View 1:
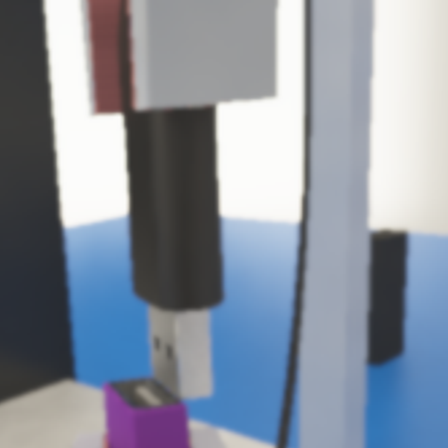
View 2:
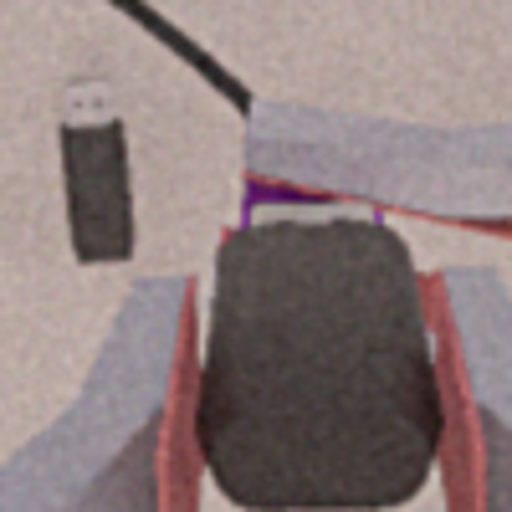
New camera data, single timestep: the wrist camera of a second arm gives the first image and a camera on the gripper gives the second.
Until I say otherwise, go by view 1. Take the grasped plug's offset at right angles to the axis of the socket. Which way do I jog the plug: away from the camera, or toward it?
toward
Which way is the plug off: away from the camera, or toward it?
away
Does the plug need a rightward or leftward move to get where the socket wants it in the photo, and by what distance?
Leftward, 5.1 mm
